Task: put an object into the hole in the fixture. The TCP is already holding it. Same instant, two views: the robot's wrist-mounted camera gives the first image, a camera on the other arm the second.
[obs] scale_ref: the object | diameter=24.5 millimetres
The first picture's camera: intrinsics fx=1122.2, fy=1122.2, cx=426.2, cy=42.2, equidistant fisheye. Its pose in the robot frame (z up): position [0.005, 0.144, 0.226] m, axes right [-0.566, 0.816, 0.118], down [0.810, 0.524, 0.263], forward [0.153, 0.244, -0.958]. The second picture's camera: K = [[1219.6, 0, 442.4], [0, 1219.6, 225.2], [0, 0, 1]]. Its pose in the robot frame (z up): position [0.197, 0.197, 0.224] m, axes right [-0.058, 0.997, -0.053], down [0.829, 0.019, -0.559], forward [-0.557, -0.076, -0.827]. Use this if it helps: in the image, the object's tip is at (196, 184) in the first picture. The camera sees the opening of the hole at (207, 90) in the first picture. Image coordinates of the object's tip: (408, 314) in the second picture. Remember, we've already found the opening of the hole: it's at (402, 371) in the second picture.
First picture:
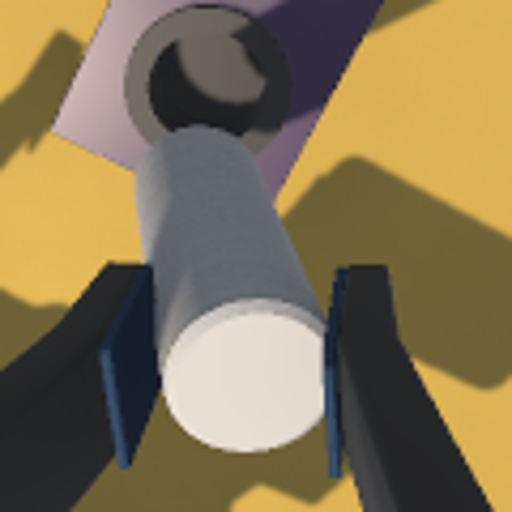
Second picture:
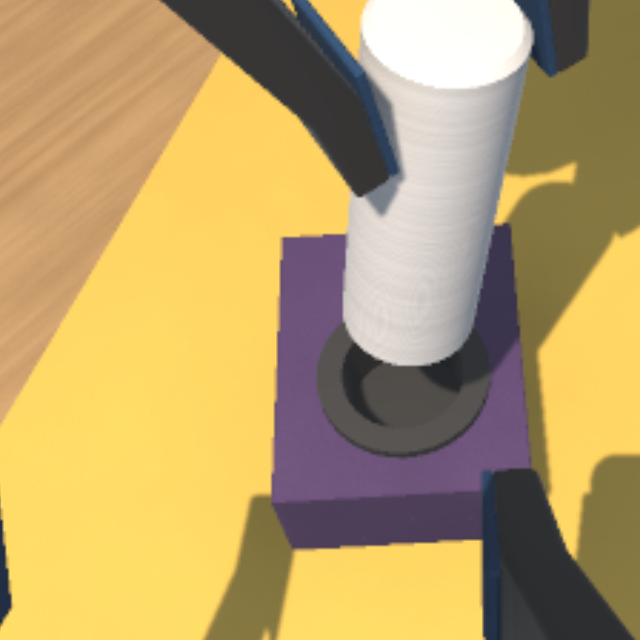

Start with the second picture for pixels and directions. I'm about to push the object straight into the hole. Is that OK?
No. Tilt the object's back end 10° left and 4° to the near side, pivoting on its tip. Shift the object 3 mm left and 7 mm to the far side. Then guide it straight in.
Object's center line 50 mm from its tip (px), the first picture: (231, 306)
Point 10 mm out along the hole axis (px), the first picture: (203, 104)
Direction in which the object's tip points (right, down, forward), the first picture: [-0.29, -0.26, 0.92]
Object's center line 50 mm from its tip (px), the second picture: (433, 129)
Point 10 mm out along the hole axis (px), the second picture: (399, 349)
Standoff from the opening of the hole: 36 mm
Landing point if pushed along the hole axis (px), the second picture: (420, 398)
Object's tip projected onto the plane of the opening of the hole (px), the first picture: (208, 122)

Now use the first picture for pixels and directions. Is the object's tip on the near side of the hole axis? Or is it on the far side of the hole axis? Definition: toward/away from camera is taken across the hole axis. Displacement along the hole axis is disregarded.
Far side

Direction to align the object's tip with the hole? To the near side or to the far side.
Near side
